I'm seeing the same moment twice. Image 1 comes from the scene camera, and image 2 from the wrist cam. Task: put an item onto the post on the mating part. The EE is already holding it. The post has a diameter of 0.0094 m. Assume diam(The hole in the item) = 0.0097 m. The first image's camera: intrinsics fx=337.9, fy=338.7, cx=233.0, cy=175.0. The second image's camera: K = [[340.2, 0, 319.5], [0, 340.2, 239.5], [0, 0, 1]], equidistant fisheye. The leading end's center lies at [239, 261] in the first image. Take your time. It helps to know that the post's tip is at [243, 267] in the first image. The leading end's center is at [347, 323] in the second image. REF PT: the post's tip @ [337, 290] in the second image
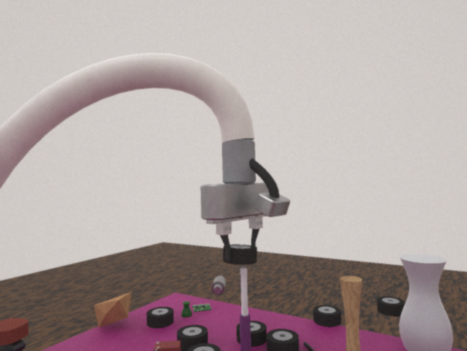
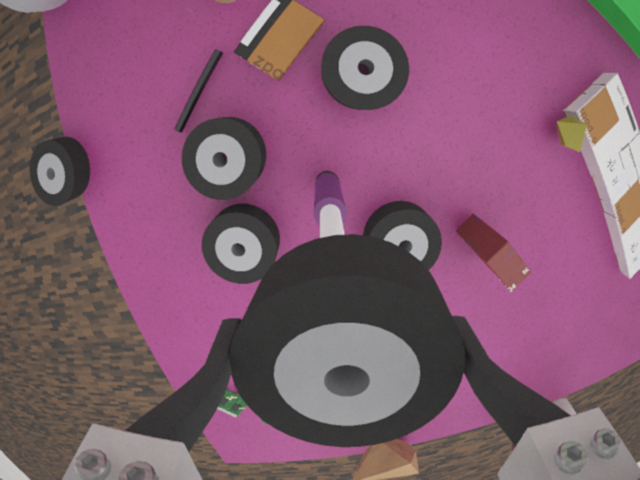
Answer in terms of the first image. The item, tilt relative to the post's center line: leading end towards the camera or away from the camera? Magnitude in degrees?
3 degrees towards
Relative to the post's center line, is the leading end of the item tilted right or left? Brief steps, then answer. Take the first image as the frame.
Leading end at [239, 261]
20 mm back along its center line: [240, 247]
If it were straight, that would be at [239, 247]
The difference has a component of 0.8 px right
At about 0.67 px/mm, that's 0.8 / 0.67 = 1.2 mm
Its rear end leans asin(1.2 / 20) = 3° that way, so its leading end points left
=> Left
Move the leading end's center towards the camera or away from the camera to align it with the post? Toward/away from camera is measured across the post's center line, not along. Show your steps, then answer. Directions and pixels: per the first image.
The first image: leading end at [239, 261], post at [243, 267]
The second image: leading end at [347, 323], post at [337, 290]
Let g be the gap along the axis, d the offset away from the first image's camera, and s the offset to the right in the first image
s ≈ -5.4 mm
In the first image it looks 8.9 mm out along the axis: 0.97 g + 0.25 d = 8.9
In the second image it looks 2.0 mm across the axis (right is positive): -0.8 d - 0.61 s = 2.0
Solving: g = 8.8 mm, d = 1.6 mm
=> Towards
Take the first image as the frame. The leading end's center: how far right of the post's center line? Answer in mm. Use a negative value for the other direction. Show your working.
Leading end at [239, 261], post at [243, 267]
Gap along the axis ≈ 8.8 mm
Pushed straight on, it lands at [239, 267]
Its miss has a component of 3.7 px left
Scale that way ≈ 0.67 px/mm
Offset = 3.7 / 0.67 = 5.5 mm
=> -5.5
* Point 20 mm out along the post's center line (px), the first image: [243, 254]
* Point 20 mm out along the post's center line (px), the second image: [341, 334]
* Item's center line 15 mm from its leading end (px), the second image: [347, 361]
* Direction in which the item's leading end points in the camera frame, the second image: [0.08, -0.36, 0.93]
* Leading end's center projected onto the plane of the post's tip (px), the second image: [345, 305]
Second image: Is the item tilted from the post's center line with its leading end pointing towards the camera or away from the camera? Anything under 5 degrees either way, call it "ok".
ok
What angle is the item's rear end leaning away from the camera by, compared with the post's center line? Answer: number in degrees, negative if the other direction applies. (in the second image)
-1
